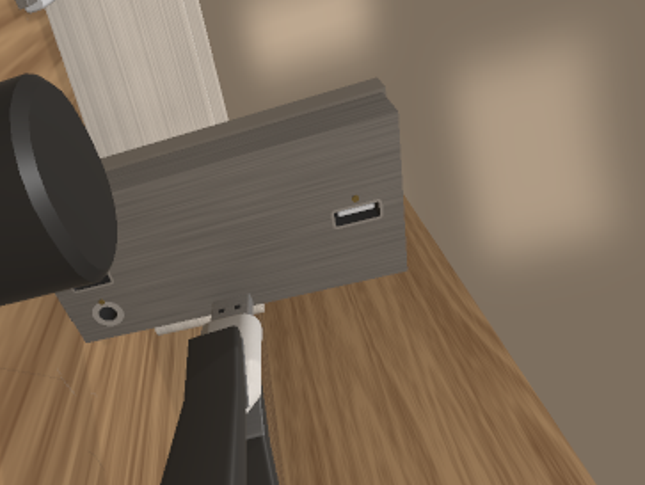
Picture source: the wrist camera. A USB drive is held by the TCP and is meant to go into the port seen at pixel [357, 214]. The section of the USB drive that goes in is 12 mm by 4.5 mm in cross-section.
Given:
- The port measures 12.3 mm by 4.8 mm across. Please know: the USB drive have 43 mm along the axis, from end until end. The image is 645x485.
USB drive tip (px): [233, 301]
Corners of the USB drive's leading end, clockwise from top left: [212, 301], [249, 292], [253, 302], [217, 311]
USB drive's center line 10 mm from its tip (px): [231, 323]
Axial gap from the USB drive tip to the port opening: 1.6 mm
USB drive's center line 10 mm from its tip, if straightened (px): [234, 323]

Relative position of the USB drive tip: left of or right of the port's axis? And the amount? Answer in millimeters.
Left, 40.4 mm

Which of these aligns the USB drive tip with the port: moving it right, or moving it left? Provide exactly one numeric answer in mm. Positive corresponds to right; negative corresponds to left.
40.4

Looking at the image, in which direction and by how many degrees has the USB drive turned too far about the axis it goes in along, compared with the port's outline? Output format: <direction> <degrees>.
counterclockwise 5.8

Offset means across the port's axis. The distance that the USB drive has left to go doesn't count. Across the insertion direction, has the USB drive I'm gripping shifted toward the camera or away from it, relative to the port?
It has shifted away from the camera.

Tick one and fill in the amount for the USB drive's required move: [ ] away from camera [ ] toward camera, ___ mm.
Toward camera, 19.2 mm

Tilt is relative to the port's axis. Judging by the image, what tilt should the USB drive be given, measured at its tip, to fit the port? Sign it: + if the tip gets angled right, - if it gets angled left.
-5.5°

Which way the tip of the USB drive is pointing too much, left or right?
It points too much to the right.

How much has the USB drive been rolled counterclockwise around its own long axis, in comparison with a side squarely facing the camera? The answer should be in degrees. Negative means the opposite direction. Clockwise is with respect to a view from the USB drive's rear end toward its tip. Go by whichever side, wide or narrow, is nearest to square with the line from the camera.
23.4
